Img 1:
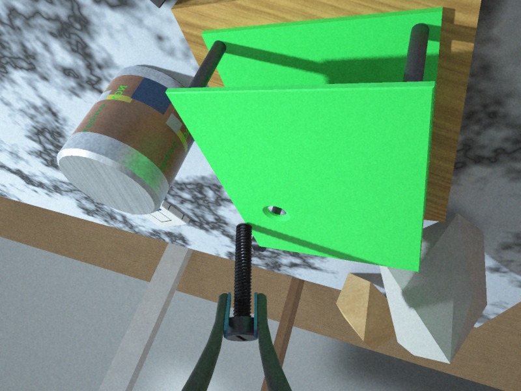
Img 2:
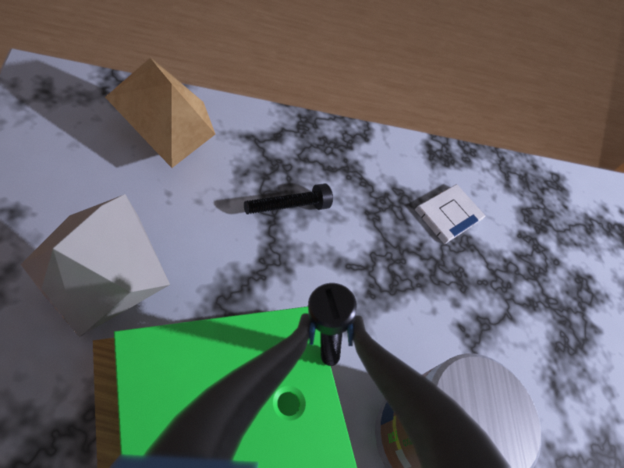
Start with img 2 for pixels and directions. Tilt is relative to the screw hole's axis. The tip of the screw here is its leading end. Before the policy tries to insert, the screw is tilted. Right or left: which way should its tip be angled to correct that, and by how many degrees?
Left, 18 degrees
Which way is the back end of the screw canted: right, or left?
It's canted left.
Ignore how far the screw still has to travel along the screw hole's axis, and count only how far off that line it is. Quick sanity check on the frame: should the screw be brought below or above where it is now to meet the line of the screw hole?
Below
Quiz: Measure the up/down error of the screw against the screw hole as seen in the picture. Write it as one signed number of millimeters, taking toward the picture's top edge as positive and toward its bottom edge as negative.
+18.5 mm
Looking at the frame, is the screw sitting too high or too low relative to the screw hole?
Too high
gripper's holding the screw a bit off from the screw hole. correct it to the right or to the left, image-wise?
to the left
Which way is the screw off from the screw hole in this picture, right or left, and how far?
Right, 16.0 mm
